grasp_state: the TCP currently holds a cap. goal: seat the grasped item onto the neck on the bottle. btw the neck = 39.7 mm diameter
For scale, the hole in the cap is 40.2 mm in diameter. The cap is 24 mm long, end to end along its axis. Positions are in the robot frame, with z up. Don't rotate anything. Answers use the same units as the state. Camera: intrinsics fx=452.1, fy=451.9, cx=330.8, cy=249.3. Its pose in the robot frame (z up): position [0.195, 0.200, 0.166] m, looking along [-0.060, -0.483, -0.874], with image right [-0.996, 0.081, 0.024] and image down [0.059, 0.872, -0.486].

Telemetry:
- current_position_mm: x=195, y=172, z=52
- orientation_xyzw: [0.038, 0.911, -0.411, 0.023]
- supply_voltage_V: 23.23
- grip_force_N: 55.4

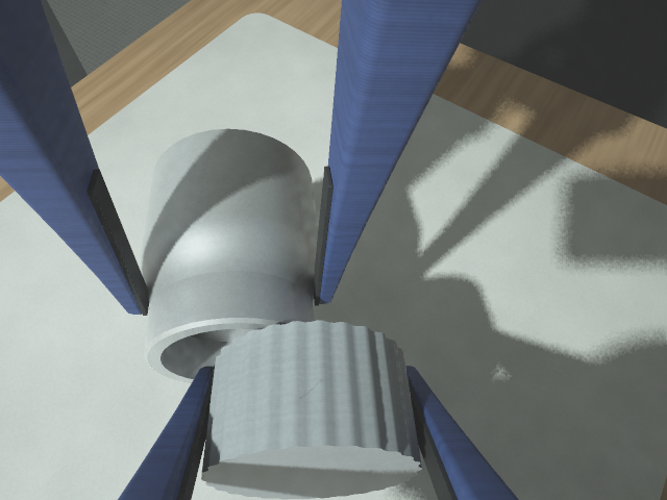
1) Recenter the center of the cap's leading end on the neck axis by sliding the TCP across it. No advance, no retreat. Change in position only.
x=18, y=0, z=2
